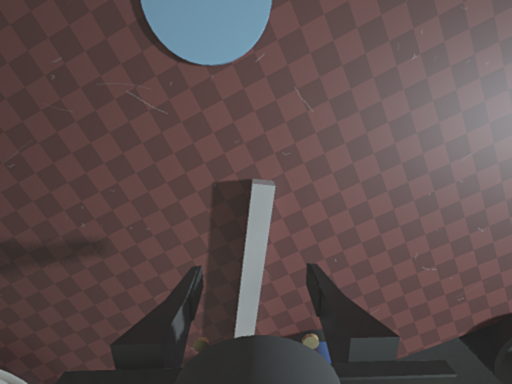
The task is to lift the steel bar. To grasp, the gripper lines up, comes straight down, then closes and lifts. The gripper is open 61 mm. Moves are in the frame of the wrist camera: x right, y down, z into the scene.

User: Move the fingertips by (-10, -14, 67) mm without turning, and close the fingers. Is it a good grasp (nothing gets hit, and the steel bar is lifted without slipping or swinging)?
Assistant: Yes.

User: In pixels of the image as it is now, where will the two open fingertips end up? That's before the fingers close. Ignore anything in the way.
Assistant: (207, 233) and (278, 232)
